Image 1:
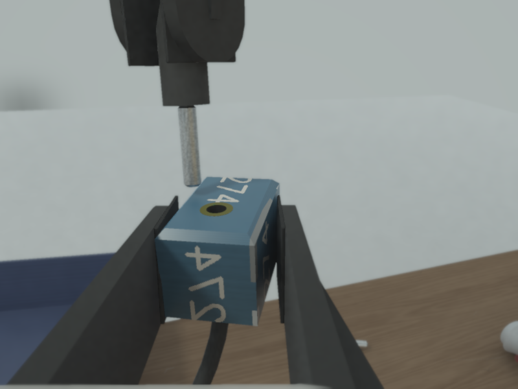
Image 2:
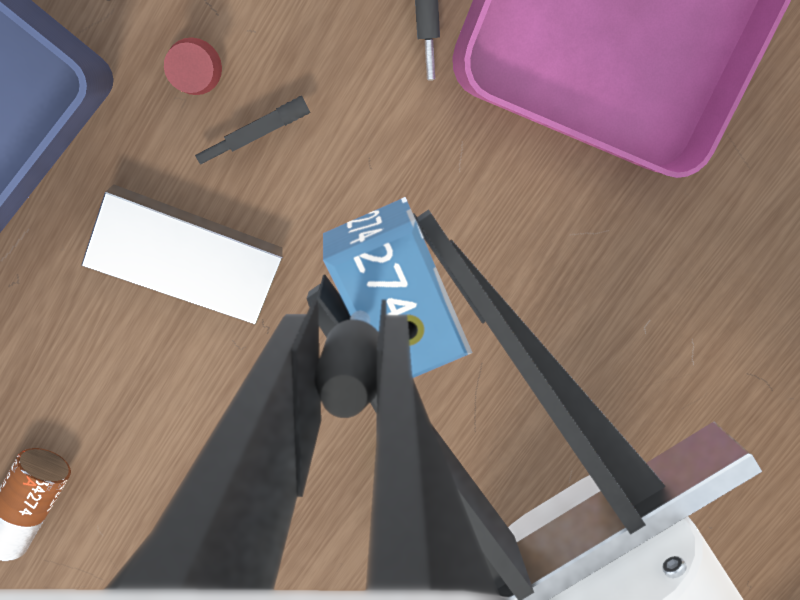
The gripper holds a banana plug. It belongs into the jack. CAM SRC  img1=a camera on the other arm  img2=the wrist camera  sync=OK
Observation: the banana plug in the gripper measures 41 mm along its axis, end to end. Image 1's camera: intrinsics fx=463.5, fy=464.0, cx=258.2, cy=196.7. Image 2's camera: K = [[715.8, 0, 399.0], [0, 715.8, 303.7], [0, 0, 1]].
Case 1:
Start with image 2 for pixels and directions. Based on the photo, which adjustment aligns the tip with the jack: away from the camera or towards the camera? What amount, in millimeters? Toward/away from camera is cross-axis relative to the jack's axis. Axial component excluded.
Away, 5.3 mm

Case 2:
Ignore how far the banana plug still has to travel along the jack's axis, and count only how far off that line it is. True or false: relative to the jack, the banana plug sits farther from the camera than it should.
False

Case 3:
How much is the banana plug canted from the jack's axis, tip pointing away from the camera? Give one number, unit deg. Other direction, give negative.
8

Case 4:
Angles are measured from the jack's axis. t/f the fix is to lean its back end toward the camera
false

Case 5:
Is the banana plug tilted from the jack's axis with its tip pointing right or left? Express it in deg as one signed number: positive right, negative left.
5

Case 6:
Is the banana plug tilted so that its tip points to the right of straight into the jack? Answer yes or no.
yes
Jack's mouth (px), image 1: (216, 209)
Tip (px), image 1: (192, 185)
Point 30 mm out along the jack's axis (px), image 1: (205, 62)
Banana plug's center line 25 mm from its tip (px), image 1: (184, 71)
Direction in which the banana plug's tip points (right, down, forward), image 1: [0.04, 0.97, 0.23]
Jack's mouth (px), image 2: (407, 330)
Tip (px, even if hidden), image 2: (360, 319)
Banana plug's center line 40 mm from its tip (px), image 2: (344, 394)
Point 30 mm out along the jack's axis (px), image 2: (427, 404)
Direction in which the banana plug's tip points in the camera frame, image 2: [0.01, -0.25, 0.97]
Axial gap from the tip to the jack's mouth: 2.1 mm
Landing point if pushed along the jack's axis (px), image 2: (359, 315)
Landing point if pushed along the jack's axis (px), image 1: (193, 194)

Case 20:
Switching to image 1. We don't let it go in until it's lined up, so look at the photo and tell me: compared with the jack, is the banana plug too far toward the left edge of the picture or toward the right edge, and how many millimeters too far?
Toward the left edge, 4.7 mm

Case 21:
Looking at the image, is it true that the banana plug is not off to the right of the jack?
Yes
